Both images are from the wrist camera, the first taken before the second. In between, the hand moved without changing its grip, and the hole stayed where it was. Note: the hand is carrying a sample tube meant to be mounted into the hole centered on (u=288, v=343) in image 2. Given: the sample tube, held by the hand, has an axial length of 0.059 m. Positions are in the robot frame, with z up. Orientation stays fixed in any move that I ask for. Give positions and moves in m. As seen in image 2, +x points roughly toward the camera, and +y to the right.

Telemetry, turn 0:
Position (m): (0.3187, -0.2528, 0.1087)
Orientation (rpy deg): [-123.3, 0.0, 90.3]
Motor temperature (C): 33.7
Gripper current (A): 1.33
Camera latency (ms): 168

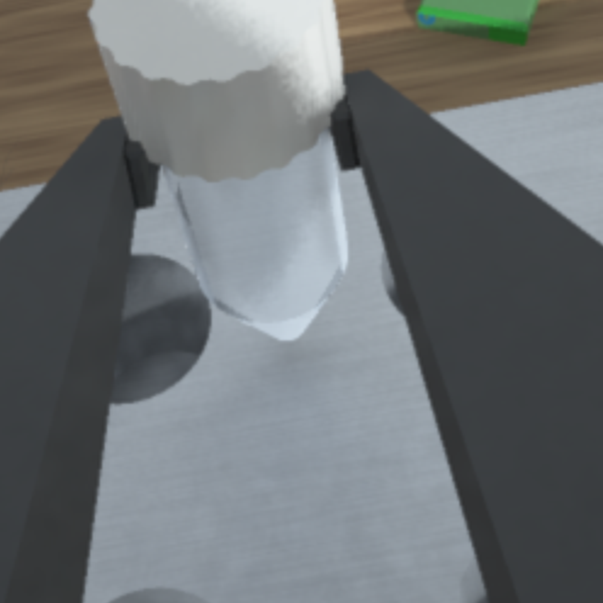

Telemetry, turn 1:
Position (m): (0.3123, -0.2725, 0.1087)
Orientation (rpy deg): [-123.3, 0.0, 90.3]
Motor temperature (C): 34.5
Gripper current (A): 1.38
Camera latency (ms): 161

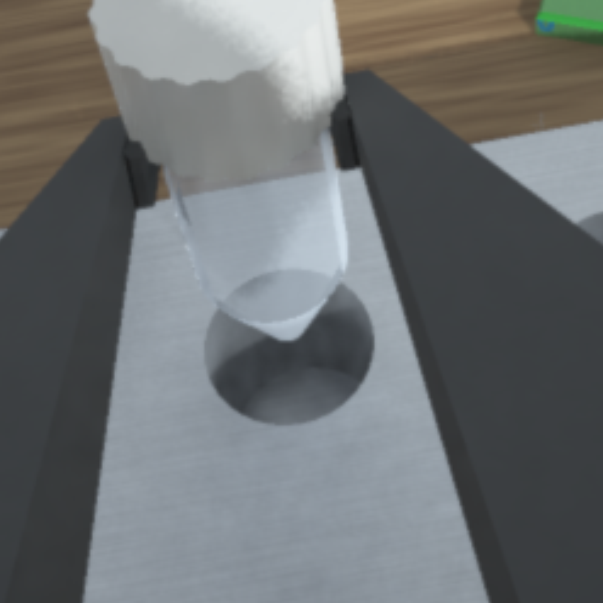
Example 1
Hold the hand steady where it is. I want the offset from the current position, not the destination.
(0.0000, 0.0000, 0.0000)

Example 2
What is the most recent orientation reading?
[-123.3, 0.0, 90.3]
